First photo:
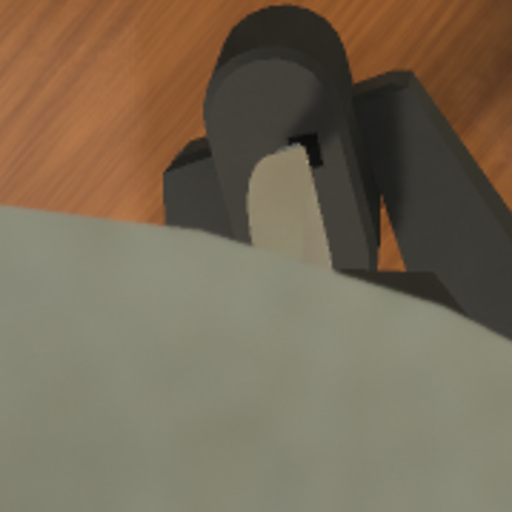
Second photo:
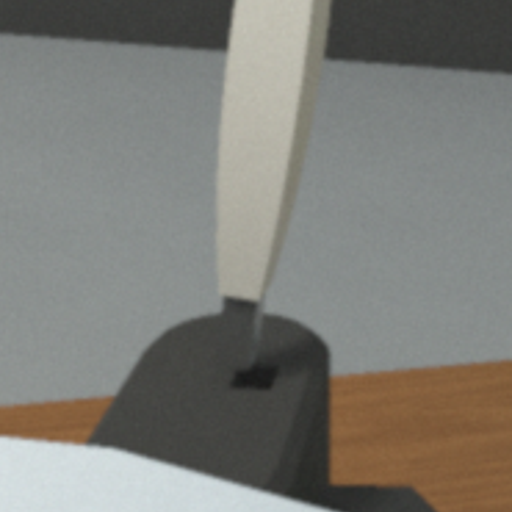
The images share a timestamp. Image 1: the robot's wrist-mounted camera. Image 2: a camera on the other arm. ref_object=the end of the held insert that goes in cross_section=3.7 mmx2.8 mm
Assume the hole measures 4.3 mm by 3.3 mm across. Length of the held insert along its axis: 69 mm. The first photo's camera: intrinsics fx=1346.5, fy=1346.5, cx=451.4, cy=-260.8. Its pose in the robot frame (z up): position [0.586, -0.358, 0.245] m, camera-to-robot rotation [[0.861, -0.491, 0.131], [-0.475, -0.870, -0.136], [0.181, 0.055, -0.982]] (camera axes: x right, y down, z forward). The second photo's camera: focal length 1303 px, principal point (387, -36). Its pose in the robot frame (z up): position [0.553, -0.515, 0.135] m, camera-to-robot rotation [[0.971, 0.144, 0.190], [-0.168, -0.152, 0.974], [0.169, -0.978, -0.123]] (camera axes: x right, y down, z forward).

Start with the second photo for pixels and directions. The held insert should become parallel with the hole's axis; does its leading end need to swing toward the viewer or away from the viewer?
away

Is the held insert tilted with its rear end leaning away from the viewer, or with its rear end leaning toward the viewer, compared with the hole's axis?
away

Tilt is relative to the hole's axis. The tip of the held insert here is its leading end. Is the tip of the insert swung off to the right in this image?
No.

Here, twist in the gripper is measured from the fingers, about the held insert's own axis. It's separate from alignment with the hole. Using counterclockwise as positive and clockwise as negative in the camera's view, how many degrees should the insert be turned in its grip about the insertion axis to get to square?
-15.3°

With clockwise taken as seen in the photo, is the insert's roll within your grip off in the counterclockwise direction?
Yes

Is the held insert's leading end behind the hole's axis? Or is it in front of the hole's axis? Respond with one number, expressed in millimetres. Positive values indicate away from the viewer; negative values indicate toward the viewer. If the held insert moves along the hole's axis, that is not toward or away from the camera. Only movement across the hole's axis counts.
0

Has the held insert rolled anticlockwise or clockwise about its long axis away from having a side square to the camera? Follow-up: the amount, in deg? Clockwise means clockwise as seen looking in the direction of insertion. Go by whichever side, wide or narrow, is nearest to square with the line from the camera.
Unclear from this view: somewhere between 28.0° clockwise and 1.0° anticlockwise. A closer look or another angle would help.
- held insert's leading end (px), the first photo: (292, 161)
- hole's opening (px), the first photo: (305, 152)
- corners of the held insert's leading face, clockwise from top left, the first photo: (277, 148), (300, 142), (307, 173), (284, 179)
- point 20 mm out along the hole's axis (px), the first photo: (291, 237)
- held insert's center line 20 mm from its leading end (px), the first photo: (291, 213)
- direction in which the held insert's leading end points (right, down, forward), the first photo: [-0.11, 0.04, 0.99]
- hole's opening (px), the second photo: (255, 375)
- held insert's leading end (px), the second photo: (236, 361)
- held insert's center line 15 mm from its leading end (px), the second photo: (260, 180)
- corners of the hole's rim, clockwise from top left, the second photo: (241, 363), (280, 365), (270, 389), (230, 387)
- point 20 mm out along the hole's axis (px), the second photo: (252, 140)
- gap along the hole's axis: 1 mm
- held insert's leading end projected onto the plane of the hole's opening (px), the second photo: (236, 375)
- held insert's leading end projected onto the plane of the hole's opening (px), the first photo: (293, 156)
